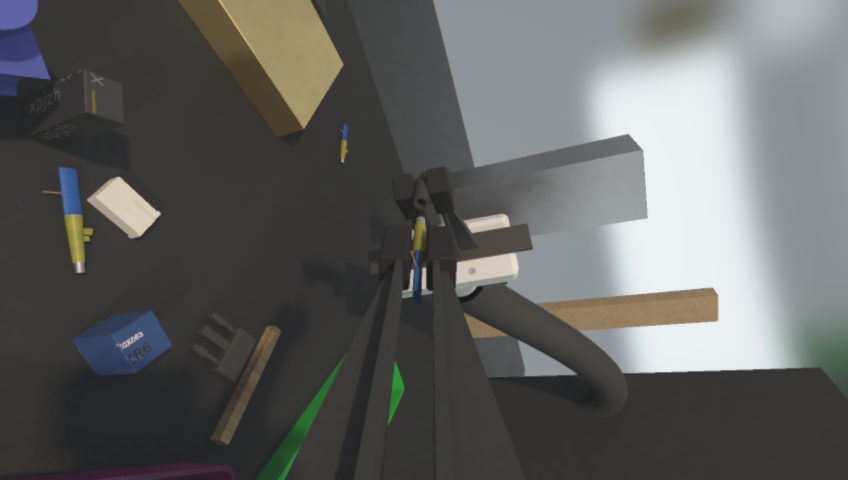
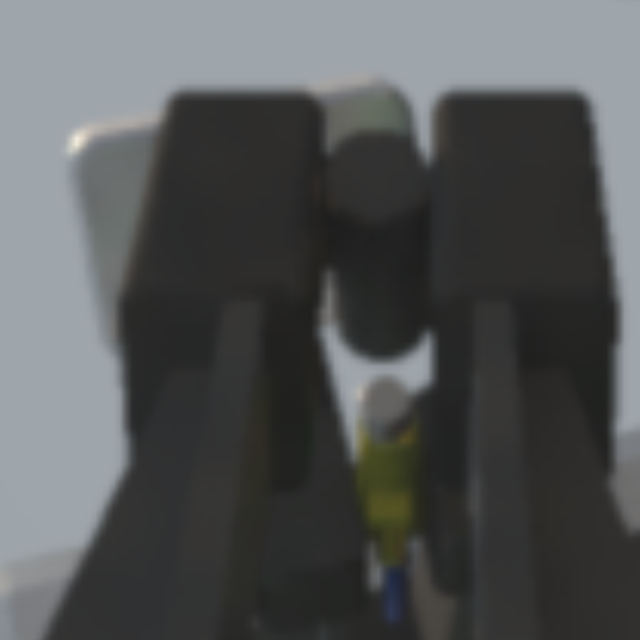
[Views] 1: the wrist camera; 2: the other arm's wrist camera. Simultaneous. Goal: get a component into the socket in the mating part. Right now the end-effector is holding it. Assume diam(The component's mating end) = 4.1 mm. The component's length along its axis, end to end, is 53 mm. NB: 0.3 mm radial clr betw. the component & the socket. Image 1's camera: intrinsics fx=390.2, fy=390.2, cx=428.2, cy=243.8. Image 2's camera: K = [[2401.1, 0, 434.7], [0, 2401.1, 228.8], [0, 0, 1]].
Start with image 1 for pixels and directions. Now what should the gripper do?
It's lined up and straight, so push it straight in.
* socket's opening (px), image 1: (421, 203)
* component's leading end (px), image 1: (420, 220)
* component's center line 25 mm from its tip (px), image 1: (419, 251)
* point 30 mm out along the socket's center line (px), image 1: (419, 235)
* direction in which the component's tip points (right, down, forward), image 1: [0.01, -0.55, 0.83]
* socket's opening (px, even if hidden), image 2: (383, 317)
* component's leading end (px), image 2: (385, 398)
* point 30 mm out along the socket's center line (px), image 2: (389, 453)
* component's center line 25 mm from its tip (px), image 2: (390, 497)
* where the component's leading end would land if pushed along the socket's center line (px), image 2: (381, 316)
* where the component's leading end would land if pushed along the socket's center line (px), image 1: (421, 202)
